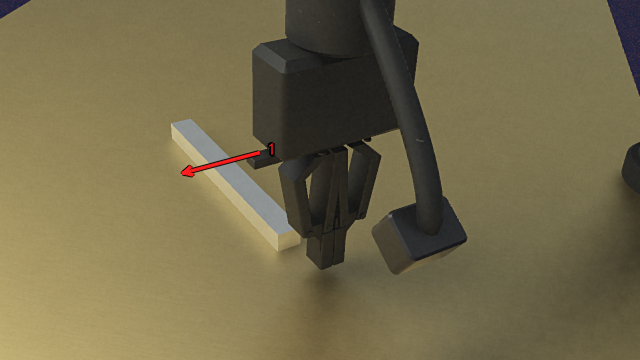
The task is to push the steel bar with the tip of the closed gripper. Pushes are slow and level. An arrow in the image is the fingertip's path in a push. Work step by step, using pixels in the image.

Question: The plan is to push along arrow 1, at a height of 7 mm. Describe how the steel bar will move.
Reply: Center of mass: (229, 177)
Path: (258, 152) to (183, 173)
Looking along the push, its line passes 25 mm right of the center of mass.
Pushing on the right turns it counterclockwise.
Answer: It slides, and turns counterclockwise by about 30° (seen from above).
